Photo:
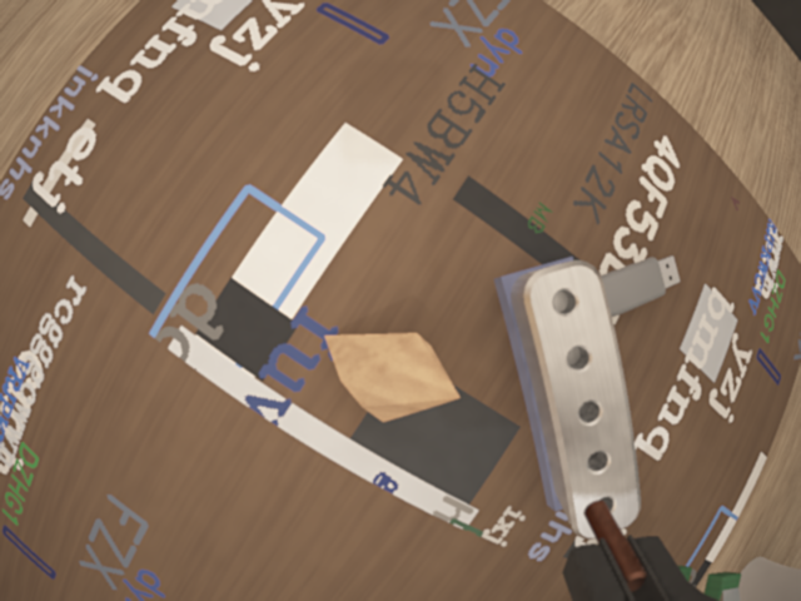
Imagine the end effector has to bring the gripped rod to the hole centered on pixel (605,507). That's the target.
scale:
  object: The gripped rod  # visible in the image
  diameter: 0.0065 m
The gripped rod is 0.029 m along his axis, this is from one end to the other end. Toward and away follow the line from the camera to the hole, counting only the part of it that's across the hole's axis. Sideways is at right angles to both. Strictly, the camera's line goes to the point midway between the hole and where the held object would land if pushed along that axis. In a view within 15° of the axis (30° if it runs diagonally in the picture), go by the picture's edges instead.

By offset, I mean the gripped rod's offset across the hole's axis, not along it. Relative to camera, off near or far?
Near
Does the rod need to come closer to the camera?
No.
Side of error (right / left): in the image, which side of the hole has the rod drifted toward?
Left
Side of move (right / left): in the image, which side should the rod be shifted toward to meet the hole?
Right
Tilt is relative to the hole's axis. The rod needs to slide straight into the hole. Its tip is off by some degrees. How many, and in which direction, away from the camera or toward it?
11.1 degrees, toward the camera.
